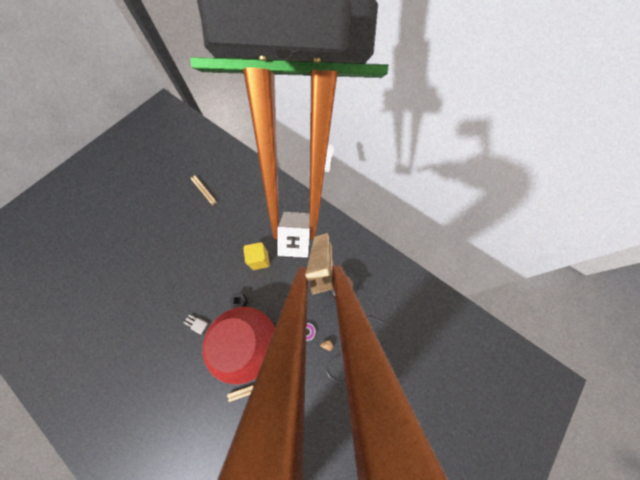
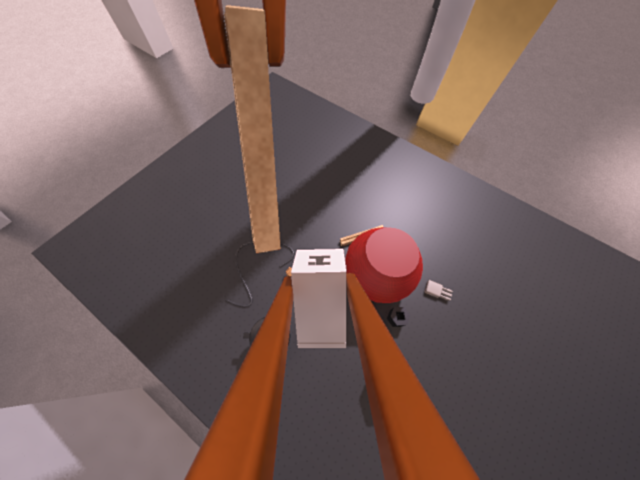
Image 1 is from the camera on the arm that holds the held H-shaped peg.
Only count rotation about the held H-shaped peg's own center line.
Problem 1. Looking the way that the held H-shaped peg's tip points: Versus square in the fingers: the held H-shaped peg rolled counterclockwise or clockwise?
counterclockwise
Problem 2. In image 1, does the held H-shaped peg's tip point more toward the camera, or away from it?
away
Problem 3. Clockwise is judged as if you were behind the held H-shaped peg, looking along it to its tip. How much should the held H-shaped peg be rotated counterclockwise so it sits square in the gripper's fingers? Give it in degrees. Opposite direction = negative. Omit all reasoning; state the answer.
-14
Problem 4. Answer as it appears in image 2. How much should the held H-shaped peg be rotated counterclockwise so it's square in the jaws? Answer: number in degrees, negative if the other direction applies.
-14
